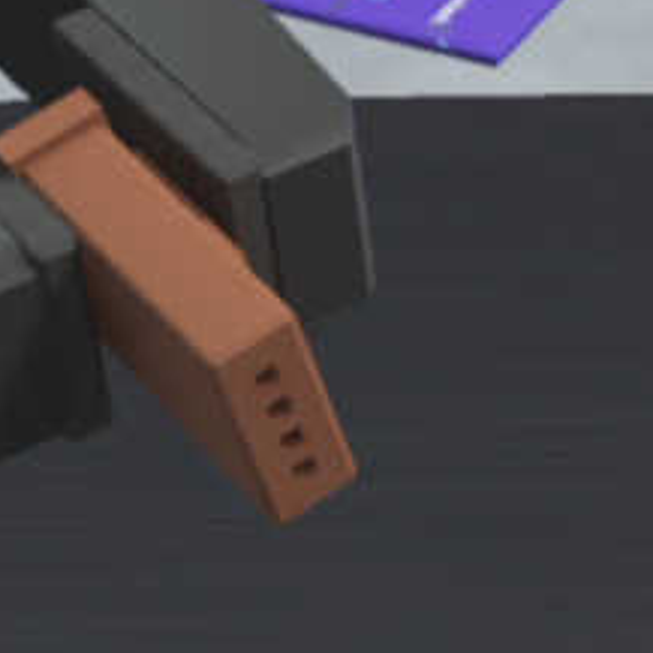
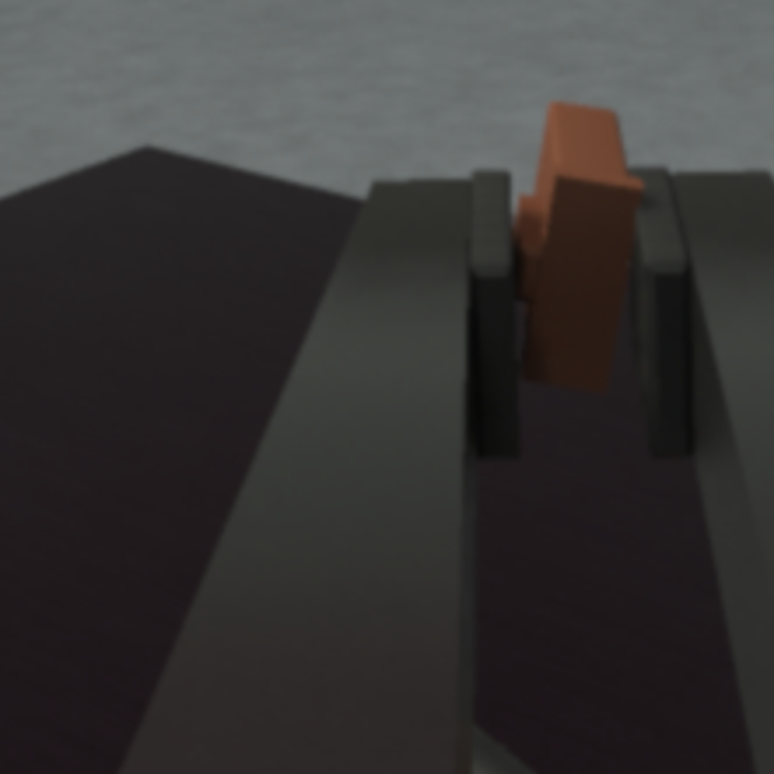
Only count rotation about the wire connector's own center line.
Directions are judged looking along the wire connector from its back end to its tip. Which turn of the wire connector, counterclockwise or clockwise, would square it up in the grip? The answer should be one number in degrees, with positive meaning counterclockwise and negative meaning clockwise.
11.2
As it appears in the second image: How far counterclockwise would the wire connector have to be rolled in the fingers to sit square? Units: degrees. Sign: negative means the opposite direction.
11.2
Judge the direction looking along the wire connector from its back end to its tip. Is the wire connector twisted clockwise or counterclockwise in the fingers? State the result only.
clockwise
